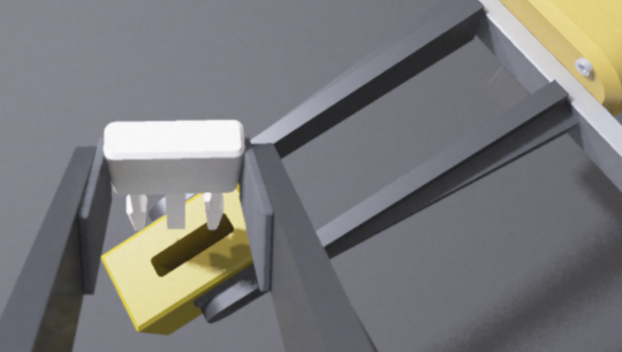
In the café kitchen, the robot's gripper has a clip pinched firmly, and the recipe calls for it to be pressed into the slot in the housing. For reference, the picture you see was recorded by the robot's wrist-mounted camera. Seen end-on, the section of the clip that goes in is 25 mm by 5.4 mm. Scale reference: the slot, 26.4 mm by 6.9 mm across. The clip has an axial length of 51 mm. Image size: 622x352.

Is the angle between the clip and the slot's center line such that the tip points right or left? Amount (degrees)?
Left, 16 deg

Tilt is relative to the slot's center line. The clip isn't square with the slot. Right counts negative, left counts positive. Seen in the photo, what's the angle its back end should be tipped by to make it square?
16°

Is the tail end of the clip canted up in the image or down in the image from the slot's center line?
Up

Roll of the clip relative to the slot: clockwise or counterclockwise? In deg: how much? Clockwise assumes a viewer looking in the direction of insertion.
Clockwise, 27 deg

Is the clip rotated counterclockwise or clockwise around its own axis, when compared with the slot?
Clockwise

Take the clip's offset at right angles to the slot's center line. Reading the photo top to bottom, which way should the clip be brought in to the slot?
Toward the bottom

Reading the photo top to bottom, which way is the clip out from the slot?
Toward the top
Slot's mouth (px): (191, 244)
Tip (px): (175, 220)
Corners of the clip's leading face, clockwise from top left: (135, 212), (216, 210), (217, 229), (135, 230)
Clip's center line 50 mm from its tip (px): (174, 140)
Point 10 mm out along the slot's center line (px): (182, 239)
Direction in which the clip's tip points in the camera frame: [0.00, 0.47, 0.89]
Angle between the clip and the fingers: 47 deg
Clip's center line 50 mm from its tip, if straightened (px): (106, 175)
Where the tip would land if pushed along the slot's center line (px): (188, 228)
